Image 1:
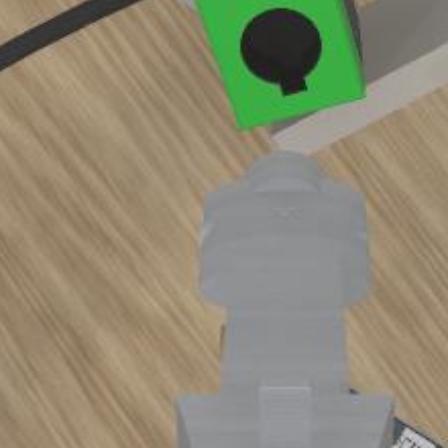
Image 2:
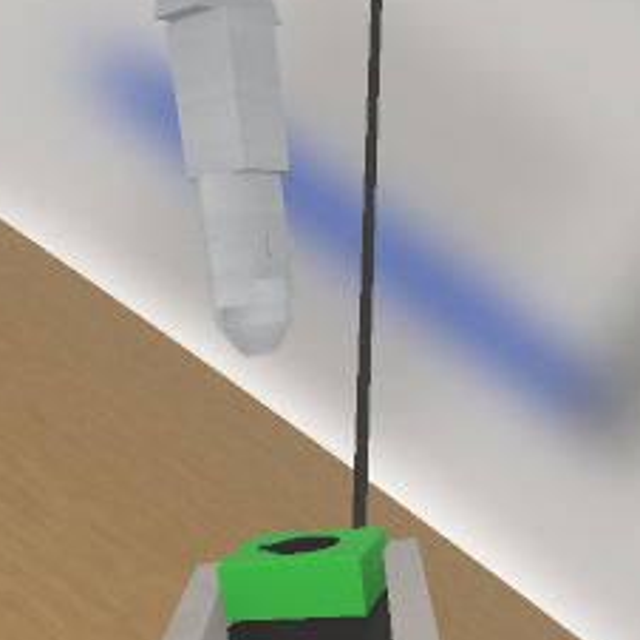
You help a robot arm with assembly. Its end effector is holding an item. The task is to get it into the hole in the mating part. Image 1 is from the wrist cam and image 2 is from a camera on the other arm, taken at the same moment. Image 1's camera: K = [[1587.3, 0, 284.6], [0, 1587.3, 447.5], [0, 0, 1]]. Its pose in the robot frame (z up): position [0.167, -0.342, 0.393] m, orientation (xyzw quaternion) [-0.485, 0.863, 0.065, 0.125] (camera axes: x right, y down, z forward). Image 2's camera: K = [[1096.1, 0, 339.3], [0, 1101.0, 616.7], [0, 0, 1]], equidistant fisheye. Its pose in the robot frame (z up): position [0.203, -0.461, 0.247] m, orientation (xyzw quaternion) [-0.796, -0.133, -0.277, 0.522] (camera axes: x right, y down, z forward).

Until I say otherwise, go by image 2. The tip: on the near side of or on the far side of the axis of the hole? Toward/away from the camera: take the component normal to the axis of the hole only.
Far side
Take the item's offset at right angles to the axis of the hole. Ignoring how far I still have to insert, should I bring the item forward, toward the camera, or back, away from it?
I should bring it forward.
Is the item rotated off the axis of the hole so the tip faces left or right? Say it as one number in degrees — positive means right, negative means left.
0
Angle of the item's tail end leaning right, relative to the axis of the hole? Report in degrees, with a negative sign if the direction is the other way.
0
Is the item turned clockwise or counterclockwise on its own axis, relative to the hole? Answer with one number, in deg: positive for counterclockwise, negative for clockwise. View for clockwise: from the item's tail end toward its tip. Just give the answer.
-16
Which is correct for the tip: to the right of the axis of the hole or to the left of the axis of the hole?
Left
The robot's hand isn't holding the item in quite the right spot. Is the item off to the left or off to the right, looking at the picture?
It's off to the left.
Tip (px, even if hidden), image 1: [285, 169]
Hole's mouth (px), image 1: [280, 46]
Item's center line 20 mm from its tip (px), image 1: [285, 267]
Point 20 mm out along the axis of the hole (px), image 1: [280, 124]
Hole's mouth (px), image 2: [303, 544]
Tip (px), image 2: [262, 354]
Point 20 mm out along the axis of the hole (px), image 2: [284, 398]
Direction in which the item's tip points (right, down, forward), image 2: [0.12, 0.95, 0.29]
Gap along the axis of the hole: 26.1 mm
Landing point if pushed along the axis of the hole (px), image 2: [287, 545]
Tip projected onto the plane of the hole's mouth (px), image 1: [285, 63]
